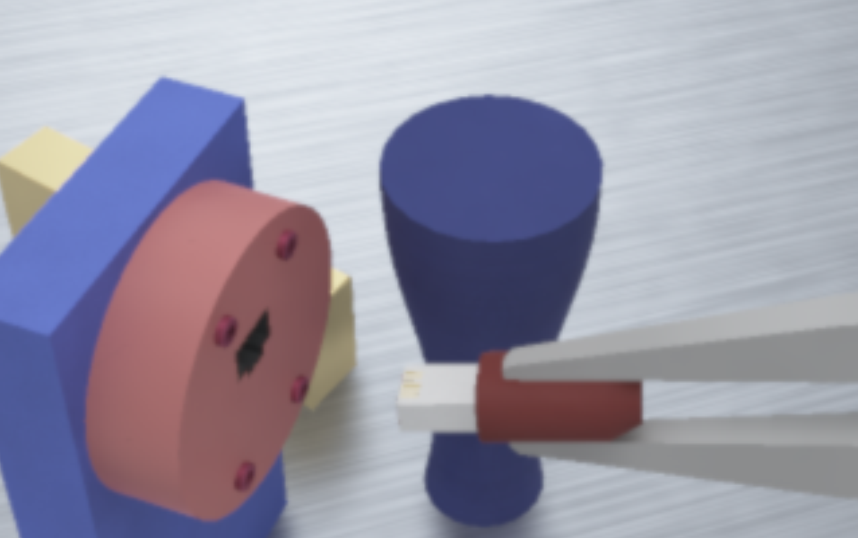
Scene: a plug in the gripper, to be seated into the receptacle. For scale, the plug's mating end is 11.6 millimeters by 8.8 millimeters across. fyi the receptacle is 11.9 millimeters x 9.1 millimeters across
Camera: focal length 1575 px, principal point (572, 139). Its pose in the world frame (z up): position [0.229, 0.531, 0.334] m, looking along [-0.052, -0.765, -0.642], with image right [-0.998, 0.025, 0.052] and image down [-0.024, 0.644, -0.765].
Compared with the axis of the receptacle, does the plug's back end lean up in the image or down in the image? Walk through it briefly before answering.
Leading end at (401, 398)
30 mm back along its center line: (560, 396)
If it were straight, that would be at (552, 443)
The difference has a component of 47.9 px up in the image
At about 5.47 px/mm, that's 47.9 / 5.47 = 8.8 mm
Its back end leans asin(8.8 / 30) = 17° that way, so its leading end points down in the image
=> Up
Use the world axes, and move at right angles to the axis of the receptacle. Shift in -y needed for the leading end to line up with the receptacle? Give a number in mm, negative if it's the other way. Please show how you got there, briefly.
Move down in the image ≈ -1.6 mm, along [0.27, 0.74, -0.62]
Move away from the camera ≈ 0.0 mm, along [-0.21, -0.58, -0.79]
y: -1.6 × 0.74 + 0.0 × -0.58 = -1.2 mm
=> 1.2
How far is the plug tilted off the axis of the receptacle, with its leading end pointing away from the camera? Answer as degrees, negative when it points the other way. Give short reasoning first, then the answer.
If it were straight, the plug would be seen about 74° from end-on
It's seen about 79° from end-on
Its back end leans 79 - 74 = 5° away from the camera, so its leading end points toward the camera
=> -5
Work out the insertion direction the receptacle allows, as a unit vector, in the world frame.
[0.94, -0.35, 0.00]
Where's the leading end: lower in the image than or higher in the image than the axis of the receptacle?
Lower
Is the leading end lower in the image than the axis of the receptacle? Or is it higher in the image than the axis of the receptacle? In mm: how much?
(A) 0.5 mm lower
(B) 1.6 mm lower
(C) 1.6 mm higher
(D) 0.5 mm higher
B
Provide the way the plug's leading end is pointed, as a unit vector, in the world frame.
[0.99, -0.07, -0.12]
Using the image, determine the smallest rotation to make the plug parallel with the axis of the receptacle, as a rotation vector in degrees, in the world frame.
[-2, -7, -16]
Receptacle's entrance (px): (253, 344)
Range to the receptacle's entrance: 31.3 cm
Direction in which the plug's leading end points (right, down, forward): [-1.00, 0.02, 0.08]
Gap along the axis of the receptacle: 31.7 mm
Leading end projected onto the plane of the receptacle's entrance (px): (250, 352)
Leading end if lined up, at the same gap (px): (404, 389)
